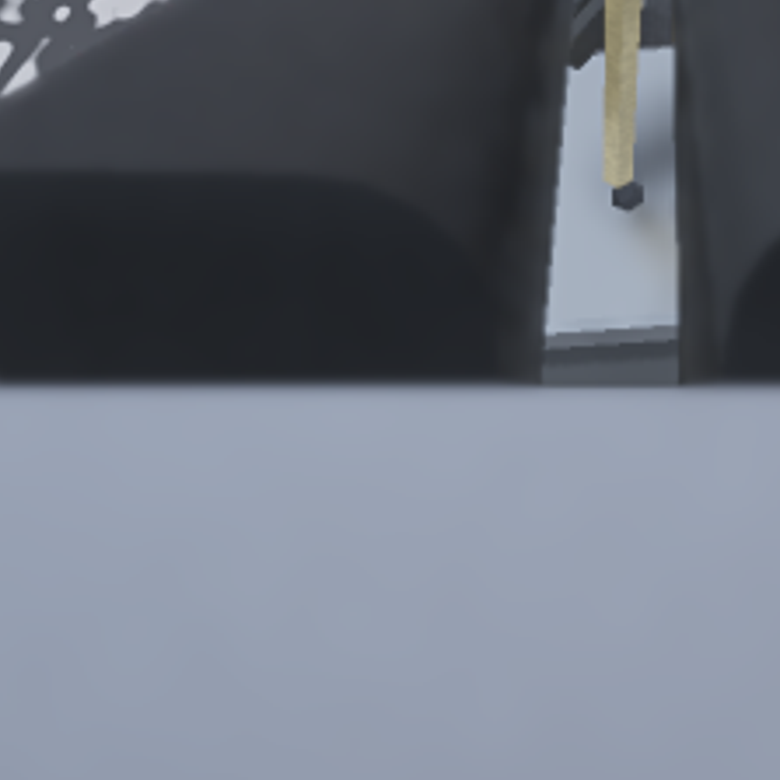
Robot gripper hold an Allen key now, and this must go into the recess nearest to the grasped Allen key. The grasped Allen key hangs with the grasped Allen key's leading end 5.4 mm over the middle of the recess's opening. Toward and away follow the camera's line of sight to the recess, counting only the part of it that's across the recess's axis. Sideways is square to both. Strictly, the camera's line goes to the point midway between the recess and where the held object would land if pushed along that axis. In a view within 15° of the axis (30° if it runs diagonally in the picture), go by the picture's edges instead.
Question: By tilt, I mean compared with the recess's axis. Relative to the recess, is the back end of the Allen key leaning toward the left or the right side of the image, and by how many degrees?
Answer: Toward the right side, 12 degrees
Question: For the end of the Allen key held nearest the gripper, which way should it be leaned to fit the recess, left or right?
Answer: left
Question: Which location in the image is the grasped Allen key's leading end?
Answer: [617, 173]
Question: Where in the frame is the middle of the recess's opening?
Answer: [627, 195]
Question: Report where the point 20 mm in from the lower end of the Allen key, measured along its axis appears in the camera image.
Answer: [620, 75]
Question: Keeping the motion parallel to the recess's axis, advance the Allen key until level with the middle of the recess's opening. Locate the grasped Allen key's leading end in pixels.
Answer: [627, 194]
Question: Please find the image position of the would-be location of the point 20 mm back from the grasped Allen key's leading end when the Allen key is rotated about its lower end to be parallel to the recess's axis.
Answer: [574, 80]
